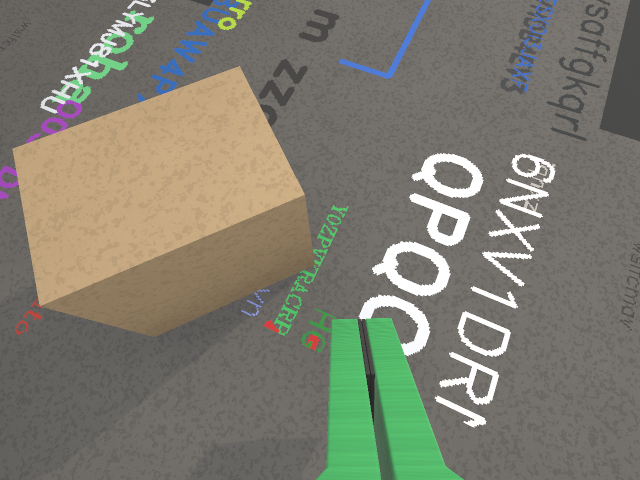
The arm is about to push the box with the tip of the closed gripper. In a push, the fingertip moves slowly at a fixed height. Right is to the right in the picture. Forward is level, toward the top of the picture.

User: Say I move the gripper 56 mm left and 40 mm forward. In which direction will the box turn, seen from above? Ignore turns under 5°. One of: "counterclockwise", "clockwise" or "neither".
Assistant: neither
